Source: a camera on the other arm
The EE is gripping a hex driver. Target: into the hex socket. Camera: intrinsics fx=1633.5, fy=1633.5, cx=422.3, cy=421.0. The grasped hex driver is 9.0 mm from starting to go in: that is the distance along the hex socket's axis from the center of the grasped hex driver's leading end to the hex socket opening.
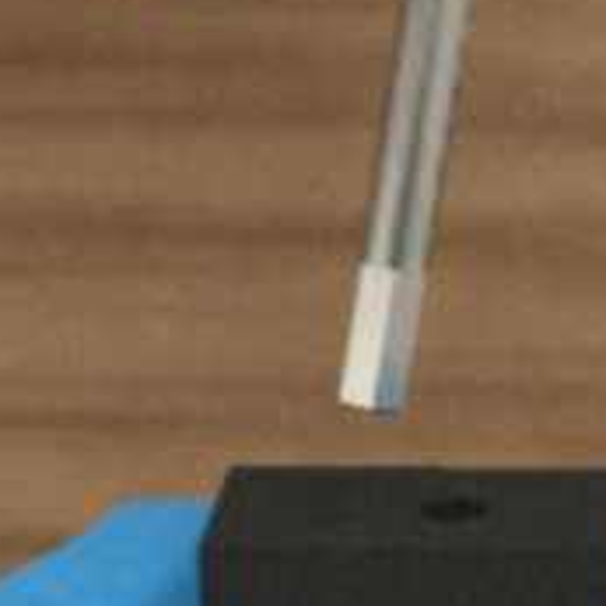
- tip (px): (370, 407)
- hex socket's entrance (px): (454, 508)
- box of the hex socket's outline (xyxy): [421, 497, 487, 521]
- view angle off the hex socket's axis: 69.8 degrees
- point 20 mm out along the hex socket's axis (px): (455, 241)
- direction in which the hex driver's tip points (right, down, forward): [-0.17, 0.97, 0.18]
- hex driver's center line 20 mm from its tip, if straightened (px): (366, 118)
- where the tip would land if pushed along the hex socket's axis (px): (371, 527)

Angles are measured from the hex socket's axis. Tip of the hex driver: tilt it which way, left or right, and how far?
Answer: 9.9° to the right

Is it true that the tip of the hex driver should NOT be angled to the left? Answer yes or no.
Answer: yes

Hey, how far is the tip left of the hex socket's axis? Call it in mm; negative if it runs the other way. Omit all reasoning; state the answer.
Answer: 6.0

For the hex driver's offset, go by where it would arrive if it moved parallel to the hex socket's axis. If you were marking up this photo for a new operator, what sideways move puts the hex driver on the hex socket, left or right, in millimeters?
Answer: Right, 6.0 mm

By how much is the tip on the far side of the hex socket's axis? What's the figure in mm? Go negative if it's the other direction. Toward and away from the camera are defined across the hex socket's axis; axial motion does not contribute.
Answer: -3.8

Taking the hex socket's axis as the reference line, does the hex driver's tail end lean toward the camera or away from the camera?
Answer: away

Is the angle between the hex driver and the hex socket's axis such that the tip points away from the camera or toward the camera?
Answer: toward
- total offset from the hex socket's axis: 7.1 mm
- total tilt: 12.0 degrees
